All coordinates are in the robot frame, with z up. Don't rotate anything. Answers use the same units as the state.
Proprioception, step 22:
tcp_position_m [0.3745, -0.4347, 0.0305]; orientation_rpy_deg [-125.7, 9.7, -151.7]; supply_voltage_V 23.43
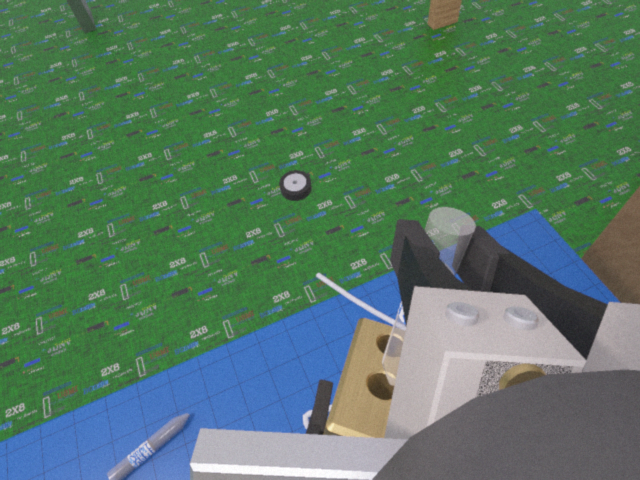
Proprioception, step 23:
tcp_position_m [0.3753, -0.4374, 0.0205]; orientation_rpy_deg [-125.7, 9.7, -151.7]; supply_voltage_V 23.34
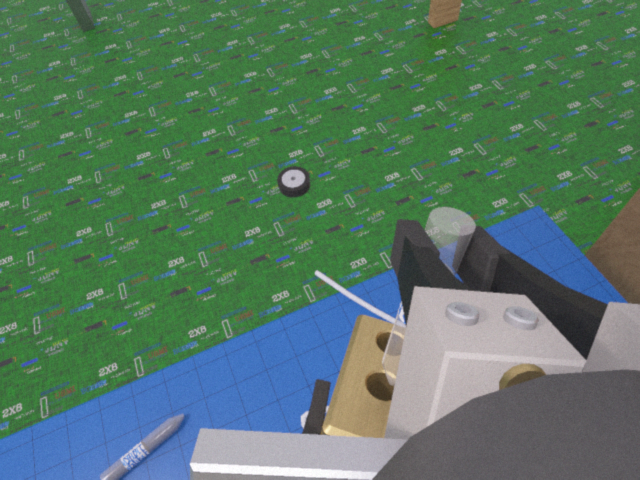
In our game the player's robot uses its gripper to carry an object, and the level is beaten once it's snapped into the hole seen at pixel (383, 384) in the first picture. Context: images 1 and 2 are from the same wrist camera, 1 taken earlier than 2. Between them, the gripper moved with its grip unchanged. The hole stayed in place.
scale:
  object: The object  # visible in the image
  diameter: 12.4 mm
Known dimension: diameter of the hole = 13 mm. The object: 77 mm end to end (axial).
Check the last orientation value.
[-125.7, 9.7, -151.7]
